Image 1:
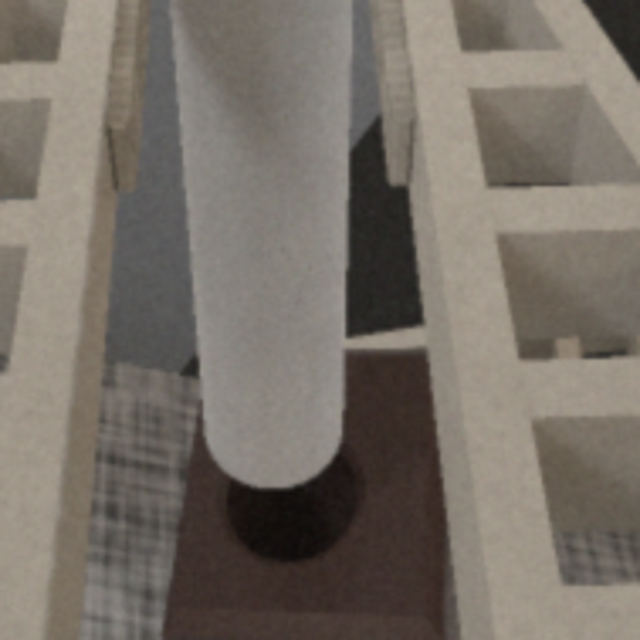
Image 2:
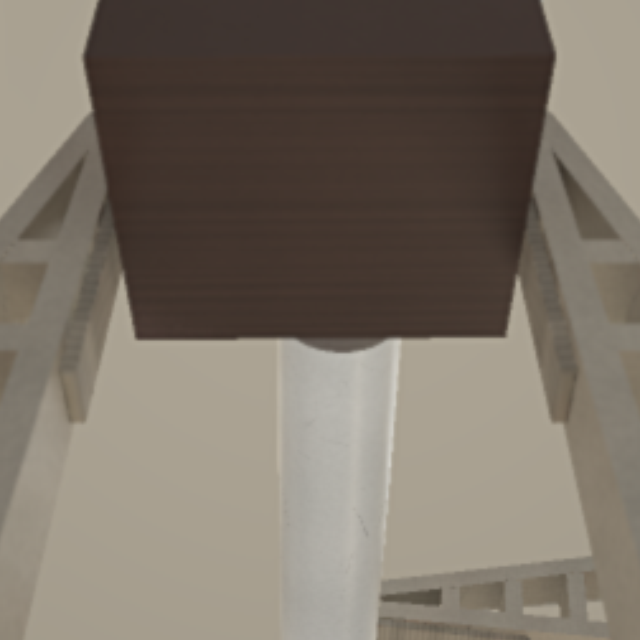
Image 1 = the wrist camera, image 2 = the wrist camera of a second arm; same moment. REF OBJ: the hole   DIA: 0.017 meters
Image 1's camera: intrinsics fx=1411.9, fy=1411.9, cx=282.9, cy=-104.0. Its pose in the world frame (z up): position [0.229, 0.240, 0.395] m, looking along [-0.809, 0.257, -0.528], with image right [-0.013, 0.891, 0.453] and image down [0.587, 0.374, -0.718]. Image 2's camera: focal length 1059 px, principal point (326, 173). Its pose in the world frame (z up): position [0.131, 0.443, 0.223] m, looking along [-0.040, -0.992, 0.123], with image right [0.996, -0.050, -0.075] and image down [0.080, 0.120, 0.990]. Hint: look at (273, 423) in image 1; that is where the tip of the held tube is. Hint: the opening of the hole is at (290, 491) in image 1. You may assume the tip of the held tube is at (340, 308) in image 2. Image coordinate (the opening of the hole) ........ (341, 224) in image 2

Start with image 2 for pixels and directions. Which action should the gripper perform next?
Tilt the held tube's back end 8° to the far side, pivoting on its tip. Then guide it straight in.
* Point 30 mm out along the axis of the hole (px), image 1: (253, 353)
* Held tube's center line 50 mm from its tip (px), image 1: (265, 137)
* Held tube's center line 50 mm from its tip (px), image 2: (331, 544)
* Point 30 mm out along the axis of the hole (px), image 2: (339, 374)
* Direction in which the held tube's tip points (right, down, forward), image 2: [0.02, -0.82, -0.57]
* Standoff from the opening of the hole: 16 mm
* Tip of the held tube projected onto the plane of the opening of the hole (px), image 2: (341, 225)
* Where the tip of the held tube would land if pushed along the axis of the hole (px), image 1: (291, 491)
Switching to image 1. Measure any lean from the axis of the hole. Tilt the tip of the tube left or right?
Right
